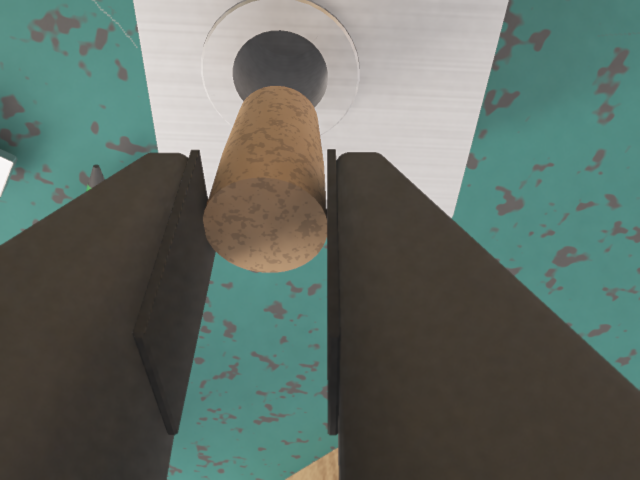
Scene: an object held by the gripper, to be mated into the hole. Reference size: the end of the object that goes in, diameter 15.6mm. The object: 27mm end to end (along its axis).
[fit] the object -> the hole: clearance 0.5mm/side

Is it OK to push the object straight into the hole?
Not yet. Shift the object 0.6 mm to the left and 4.3 mm toward the viewer. Then slide it straight in.
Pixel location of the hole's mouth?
(280, 77)
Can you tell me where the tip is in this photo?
(278, 122)
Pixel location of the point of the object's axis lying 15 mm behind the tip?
(272, 174)
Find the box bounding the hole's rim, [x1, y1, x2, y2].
[232, 30, 327, 119]
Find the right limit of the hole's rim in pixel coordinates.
(327, 84)
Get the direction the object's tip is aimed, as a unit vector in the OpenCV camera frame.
[0.01, -0.67, 0.75]
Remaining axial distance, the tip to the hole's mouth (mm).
7.9 mm
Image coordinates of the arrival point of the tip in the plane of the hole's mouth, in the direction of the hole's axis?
(280, 100)
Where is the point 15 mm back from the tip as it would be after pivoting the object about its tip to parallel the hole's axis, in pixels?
(272, 174)
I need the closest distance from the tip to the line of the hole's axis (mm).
4.4
